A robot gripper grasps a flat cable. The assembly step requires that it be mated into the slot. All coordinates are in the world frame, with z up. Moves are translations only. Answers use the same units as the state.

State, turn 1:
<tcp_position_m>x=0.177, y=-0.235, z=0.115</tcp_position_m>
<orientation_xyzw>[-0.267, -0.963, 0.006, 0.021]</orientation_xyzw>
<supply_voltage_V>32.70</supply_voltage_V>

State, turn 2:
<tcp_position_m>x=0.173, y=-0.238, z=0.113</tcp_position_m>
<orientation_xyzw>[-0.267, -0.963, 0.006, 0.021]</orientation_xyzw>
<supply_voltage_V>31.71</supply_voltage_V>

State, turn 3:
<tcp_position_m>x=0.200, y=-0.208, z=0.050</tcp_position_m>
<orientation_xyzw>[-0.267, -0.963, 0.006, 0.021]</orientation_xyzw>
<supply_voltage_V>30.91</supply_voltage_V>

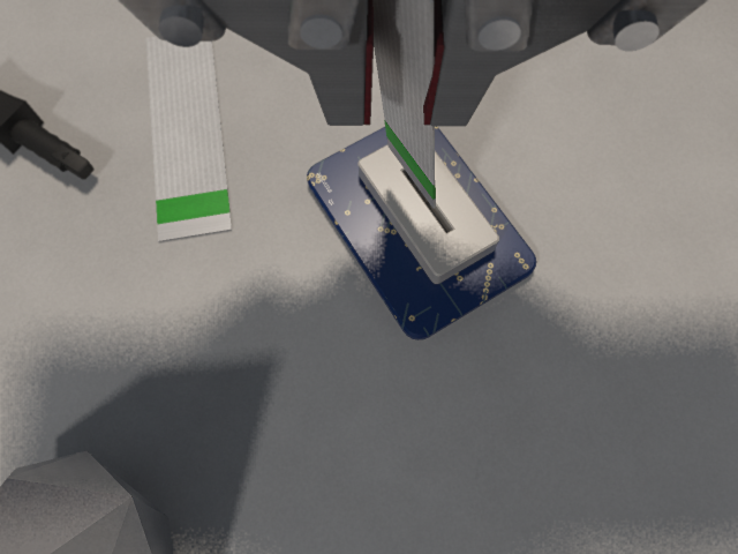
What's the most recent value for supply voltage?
30.91 V

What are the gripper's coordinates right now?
x=0.200, y=-0.208, z=0.050

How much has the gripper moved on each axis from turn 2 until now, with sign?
x=0.027, y=0.030, z=-0.063
